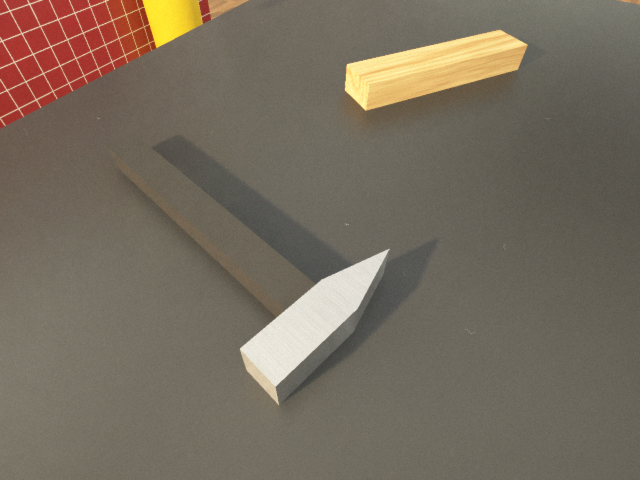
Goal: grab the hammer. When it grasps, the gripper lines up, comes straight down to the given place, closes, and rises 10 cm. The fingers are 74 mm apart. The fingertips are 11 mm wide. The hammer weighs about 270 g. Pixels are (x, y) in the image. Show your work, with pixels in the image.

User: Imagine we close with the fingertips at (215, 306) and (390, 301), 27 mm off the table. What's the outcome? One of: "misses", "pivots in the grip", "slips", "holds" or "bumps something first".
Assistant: Way in: clear.
Between the pads: nothing. They close 5 mm short of it.
Answer: misses
